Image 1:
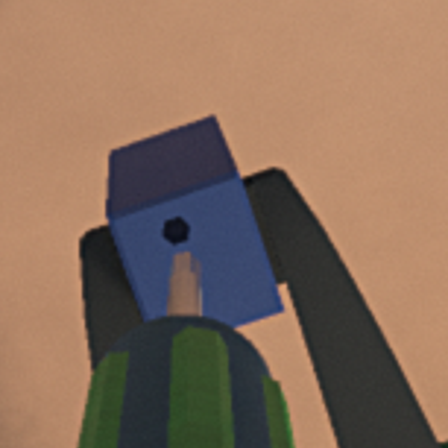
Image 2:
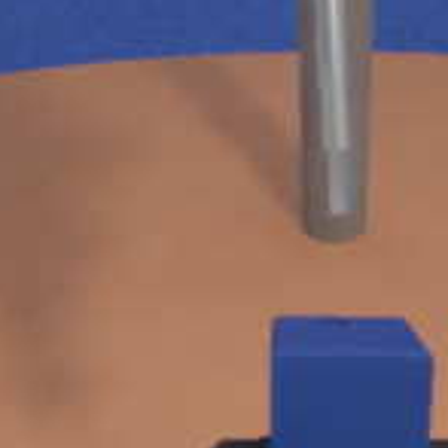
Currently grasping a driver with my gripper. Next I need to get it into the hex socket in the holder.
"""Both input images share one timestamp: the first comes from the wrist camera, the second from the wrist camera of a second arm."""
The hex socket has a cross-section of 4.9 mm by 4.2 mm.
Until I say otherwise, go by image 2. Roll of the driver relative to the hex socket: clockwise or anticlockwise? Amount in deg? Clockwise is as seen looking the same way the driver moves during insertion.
6 degrees clockwise
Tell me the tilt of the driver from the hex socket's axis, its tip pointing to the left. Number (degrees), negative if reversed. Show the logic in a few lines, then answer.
Tip at (338, 215)
20 mm back along its center line: (333, 83)
If it were straight, that would be at (339, 83)
The difference has a component of 6.6 px to the left
At about 6.83 px/mm, that's 6.6 / 6.83 = 1.0 mm
Its tail end leans asin(1.0 / 20) = 3° that way, so its tip points to the right
Answer: -3
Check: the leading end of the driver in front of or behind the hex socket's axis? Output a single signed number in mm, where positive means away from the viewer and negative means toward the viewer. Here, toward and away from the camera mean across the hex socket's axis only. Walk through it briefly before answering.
Image 2: tip at (338, 215), hex socket at (334, 322)
Image 1: tip at (184, 265), hex socket at (176, 230)
Let g be the gap along the axis, d the offset away from image 2's camera, and s the offset to the right in image 2
s ≈ 0.4 mm
In image 2 it looks 16.1 mm out along the axis: 0.98 g + 0.19 d = 16.1
In image 1 it looks 5.1 mm out along the axis: 0.25 g - 0.96 d - 0.11 s = 5.1
Solving: g = 16.6 mm, d = -1.0 mm
Answer: -1.0
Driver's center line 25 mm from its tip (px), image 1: (184, 322)
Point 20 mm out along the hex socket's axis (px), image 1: (181, 265)
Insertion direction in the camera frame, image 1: [0.06, -0.21, 0.97]
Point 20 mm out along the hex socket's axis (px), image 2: (336, 192)
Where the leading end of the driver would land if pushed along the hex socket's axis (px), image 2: (337, 323)
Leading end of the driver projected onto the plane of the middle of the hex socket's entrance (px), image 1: (180, 236)
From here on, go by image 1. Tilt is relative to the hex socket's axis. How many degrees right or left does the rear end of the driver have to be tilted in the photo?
3° right.
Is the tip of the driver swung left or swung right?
It's swung right.
